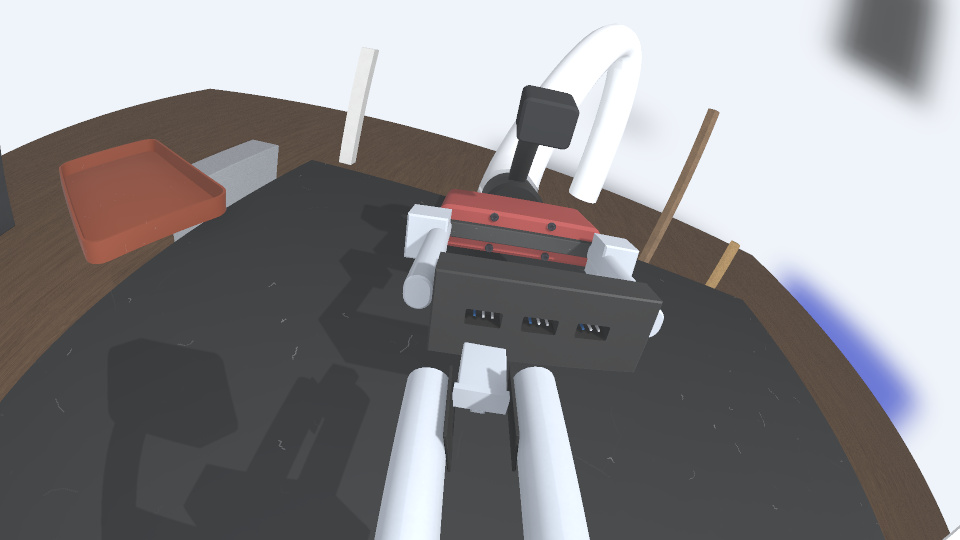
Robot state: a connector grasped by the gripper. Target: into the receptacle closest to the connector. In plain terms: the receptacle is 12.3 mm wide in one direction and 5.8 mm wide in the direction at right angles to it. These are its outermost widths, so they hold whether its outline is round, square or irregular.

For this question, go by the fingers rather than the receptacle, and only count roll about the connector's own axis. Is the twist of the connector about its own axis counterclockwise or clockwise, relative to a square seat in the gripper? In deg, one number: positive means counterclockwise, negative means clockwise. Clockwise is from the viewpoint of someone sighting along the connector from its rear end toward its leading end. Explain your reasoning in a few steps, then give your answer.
Across its leading end, its midline runs from (462, 349) to (504, 356)
Square in the fingers, that would run from (462, 352) to (504, 353)
So it's rolled about 11° clockwise
Answer: -11
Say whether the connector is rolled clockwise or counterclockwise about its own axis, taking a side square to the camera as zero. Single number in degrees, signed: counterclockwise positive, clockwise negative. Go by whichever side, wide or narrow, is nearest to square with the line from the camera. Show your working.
Across its leading end, its midline runs from (462, 349) to (504, 356)
Square to the camera, that would run from (462, 351) to (504, 354)
So it's rolled about 7° clockwise
Answer: -7
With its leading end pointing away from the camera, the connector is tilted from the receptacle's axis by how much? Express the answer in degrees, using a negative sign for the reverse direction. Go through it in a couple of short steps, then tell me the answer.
If it were straight, the connector would be seen about 36° from end-on
It's seen about 35° from end-on
Its rear end leans 36 - 35 = 1° towards the camera, so its leading end points away from the camera
Answer: 1
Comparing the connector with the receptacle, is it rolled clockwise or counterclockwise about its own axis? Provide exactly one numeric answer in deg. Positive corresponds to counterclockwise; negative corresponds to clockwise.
-1
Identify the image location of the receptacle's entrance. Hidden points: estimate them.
(483, 318)
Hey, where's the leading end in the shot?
(483, 352)
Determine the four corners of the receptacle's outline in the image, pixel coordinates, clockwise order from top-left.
(466, 308), (503, 313), (500, 328), (463, 323)
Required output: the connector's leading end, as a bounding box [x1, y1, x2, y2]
[461, 341, 506, 363]
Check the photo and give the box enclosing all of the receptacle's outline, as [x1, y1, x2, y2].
[463, 308, 503, 328]
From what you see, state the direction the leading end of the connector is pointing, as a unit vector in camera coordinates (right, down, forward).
[0.05, -0.38, 0.92]
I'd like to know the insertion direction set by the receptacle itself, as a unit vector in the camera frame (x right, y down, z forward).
[0.01, -0.39, 0.92]
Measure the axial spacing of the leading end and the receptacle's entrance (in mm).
19.2
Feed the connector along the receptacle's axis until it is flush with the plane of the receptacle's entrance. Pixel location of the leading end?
(483, 318)
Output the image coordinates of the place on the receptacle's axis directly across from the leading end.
(483, 352)
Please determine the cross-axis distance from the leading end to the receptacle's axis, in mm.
0.1
